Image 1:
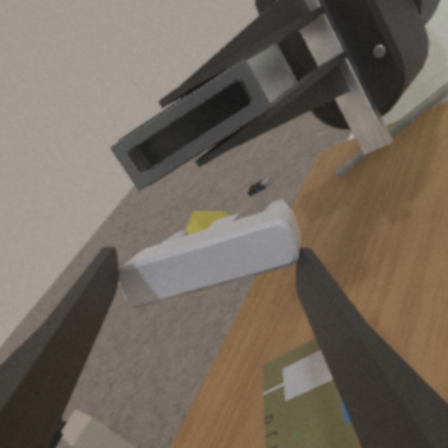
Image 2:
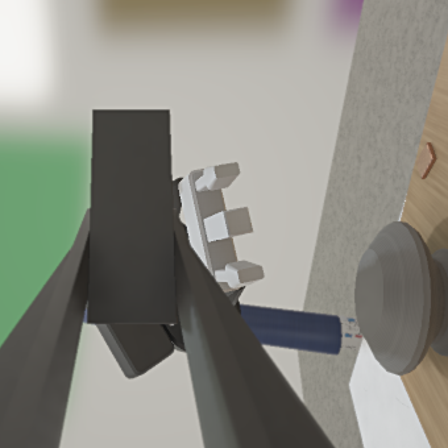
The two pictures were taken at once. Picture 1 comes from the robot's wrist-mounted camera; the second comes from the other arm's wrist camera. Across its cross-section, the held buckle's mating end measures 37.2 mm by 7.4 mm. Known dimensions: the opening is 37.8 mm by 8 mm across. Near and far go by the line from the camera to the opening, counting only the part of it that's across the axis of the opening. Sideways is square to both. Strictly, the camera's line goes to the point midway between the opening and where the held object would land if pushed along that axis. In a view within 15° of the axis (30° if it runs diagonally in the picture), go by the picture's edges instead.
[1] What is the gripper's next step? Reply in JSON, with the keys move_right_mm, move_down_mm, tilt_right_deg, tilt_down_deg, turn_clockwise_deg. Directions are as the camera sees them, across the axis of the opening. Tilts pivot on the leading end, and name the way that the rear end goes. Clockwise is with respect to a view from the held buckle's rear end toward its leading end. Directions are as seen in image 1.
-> {"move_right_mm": -12.0, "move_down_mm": -28.0, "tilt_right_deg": 10, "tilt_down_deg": 1, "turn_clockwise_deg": -12}
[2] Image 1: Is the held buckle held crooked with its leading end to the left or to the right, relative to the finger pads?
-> right
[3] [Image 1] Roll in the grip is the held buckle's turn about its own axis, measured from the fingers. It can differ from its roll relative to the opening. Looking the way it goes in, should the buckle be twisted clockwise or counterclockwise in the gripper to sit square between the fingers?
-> It should be twisted clockwise in the gripper.
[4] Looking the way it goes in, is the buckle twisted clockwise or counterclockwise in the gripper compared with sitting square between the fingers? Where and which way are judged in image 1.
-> It's twisted counterclockwise in the gripper.
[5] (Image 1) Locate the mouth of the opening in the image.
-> (189, 127)
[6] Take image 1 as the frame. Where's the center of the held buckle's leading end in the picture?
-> (231, 228)
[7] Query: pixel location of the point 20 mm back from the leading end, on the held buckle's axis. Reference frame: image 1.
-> (217, 246)
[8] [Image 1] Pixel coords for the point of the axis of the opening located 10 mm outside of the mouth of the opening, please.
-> (186, 130)
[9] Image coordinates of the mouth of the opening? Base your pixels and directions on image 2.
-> (131, 234)
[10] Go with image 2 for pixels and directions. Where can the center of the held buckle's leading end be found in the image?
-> (238, 221)
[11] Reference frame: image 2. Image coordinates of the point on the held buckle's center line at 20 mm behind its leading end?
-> (216, 228)
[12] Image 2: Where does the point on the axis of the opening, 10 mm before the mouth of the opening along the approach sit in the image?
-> (131, 242)
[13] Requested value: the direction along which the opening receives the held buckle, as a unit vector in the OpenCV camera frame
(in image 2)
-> [0.00, -0.29, -0.96]
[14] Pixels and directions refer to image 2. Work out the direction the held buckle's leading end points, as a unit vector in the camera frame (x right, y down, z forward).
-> [0.12, -0.14, -0.98]
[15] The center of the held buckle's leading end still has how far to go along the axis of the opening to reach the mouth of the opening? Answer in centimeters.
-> 0.3 cm
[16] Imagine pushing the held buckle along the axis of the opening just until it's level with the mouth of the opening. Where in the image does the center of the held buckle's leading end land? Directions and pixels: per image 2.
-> (241, 218)
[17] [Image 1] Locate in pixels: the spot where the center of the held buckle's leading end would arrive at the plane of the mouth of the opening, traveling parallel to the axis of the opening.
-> (231, 225)
